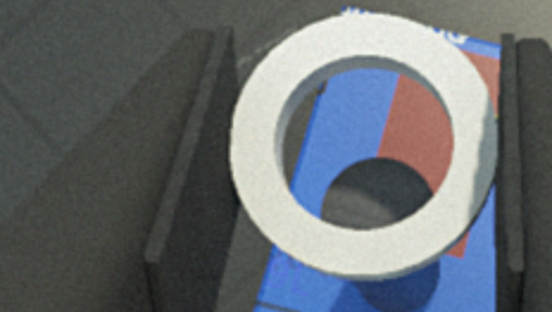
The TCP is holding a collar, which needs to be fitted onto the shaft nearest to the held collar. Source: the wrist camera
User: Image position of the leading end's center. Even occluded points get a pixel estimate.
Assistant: (368, 152)
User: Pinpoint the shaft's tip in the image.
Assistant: (378, 214)
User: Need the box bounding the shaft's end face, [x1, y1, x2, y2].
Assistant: [320, 157, 436, 272]
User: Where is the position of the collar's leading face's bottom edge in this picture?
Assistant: (366, 280)
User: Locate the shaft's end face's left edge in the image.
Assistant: (320, 214)
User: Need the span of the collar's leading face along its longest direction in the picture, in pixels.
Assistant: 258
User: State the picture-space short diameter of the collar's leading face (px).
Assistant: 248
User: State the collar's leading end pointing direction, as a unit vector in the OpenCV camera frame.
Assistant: [0.01, 0.22, 0.97]
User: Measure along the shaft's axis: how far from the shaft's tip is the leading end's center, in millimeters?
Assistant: Unclear when looking along the axis: roughly 5 to 20 mm. A look from the side would settle it.
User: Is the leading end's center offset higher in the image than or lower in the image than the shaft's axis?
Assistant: Higher
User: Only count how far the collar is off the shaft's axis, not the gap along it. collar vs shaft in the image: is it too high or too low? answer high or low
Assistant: high
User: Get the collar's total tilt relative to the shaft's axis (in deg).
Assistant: 1.6
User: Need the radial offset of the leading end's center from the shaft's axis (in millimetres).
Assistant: 3.6
